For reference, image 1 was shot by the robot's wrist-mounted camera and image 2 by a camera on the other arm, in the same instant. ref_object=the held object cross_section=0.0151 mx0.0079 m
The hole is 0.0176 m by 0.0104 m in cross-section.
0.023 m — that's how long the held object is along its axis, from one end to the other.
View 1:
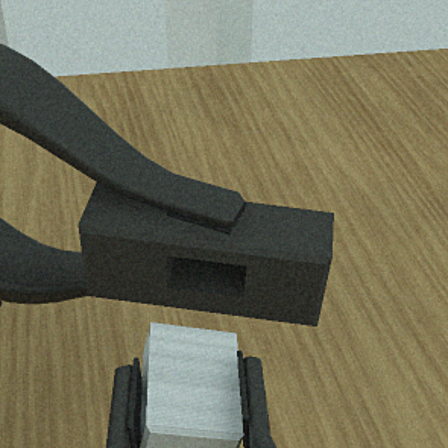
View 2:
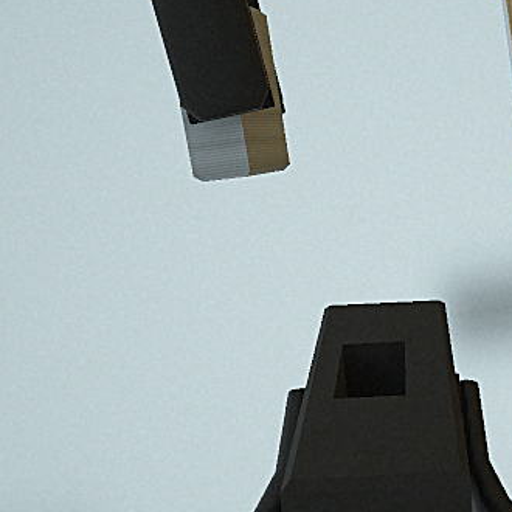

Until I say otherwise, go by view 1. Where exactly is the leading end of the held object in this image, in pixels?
(189, 339)
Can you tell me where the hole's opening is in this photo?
(205, 277)
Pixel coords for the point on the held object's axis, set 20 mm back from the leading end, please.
(190, 434)
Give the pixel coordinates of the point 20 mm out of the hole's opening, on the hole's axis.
(190, 347)
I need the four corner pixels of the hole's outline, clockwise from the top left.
(166, 255), (246, 266), (243, 298), (167, 288)
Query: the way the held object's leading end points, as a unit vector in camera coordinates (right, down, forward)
[-0.08, -0.63, 0.77]
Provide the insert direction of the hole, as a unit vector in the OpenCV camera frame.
[0.11, -0.68, 0.72]
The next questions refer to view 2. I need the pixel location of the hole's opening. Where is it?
(371, 367)
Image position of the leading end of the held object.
(245, 175)
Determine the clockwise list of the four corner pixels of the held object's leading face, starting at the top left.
(202, 181), (244, 174), (283, 170), (247, 176)
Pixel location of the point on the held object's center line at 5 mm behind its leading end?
(239, 139)
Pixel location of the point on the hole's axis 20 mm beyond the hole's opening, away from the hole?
(362, 245)
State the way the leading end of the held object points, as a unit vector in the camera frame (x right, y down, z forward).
[0.12, 0.97, 0.20]
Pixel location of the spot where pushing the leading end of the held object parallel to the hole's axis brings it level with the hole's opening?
(271, 368)
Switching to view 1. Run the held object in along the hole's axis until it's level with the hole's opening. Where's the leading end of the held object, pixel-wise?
(214, 226)
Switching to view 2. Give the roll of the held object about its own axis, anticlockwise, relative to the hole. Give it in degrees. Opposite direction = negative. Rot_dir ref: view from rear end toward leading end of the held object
-10.4
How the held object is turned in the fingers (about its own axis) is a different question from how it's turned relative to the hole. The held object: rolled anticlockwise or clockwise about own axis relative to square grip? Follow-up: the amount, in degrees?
Clockwise, 15.7°
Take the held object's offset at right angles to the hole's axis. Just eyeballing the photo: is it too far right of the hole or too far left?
It's too far left.
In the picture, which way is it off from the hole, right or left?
left
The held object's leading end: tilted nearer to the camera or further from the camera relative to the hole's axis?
Nearer
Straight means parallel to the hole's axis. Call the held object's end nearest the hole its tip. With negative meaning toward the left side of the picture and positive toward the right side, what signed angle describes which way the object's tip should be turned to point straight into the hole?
-3.0°
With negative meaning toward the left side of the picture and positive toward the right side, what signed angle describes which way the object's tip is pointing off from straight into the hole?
+3.0°
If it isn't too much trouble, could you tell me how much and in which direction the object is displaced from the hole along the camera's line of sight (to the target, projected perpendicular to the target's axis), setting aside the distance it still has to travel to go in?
3.6 mm away from the camera
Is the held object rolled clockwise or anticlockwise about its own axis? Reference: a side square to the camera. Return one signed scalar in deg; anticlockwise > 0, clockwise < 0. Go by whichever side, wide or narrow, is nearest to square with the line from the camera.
-23.3
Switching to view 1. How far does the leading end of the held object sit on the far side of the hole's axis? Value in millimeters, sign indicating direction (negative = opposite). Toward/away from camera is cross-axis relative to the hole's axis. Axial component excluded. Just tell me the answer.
-15.7
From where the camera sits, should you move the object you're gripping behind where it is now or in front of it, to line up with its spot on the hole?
Behind
